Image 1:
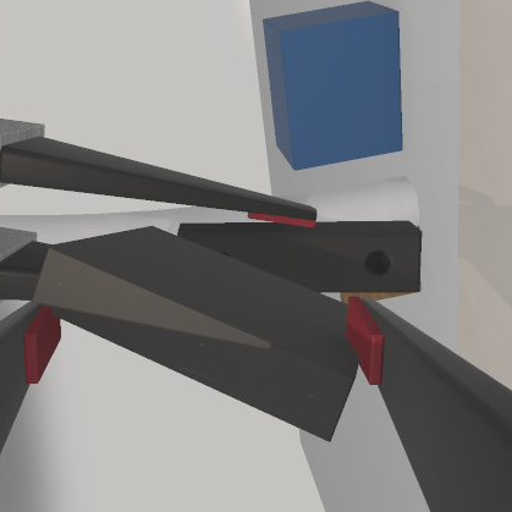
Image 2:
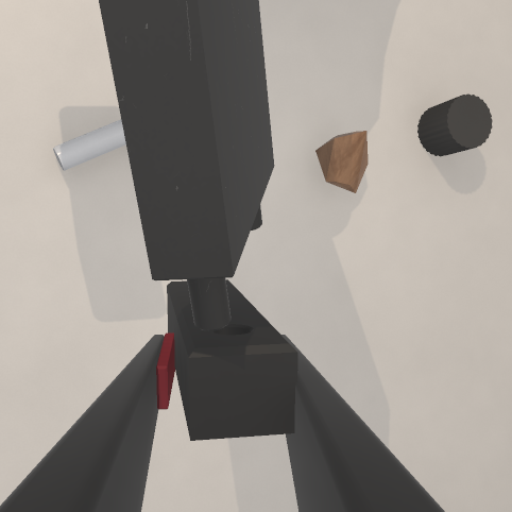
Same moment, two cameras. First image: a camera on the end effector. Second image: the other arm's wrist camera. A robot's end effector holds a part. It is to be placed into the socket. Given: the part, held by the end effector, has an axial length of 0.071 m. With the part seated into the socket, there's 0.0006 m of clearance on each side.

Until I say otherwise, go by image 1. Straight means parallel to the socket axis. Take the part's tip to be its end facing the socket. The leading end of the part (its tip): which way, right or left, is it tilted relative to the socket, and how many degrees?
Right, 12°

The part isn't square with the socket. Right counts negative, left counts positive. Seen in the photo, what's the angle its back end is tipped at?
12°

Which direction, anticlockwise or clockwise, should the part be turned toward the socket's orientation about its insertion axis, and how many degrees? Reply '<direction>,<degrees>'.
anticlockwise,19

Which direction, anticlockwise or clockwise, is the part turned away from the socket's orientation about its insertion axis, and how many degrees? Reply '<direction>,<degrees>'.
clockwise,19

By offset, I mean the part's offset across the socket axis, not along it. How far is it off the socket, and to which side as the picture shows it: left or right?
13 mm to the left

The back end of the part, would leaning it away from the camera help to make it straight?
Yes

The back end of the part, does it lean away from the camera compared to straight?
No

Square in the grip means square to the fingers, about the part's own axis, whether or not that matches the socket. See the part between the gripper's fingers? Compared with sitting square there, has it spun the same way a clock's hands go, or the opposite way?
It has spun the same way as a clock's hands, by 20°.

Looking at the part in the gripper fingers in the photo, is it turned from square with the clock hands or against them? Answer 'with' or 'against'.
with
